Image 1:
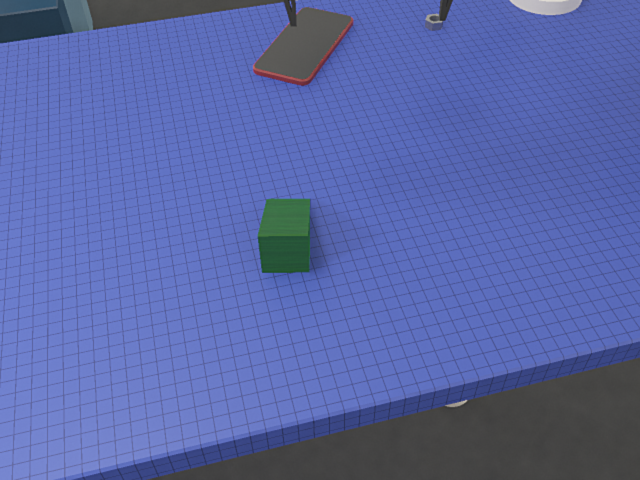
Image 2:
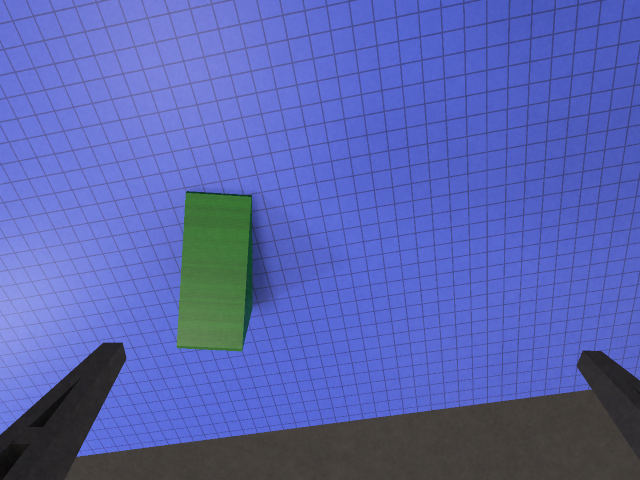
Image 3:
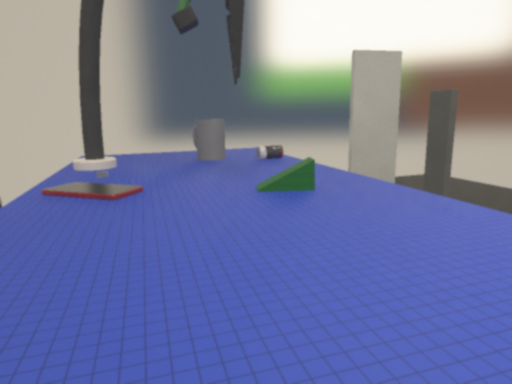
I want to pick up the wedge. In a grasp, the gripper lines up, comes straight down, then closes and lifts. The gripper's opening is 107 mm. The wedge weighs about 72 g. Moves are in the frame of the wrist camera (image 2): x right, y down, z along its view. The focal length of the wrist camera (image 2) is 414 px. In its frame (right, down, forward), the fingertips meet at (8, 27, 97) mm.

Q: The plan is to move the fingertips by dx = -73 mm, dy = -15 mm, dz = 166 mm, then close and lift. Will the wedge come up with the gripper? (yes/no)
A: yes
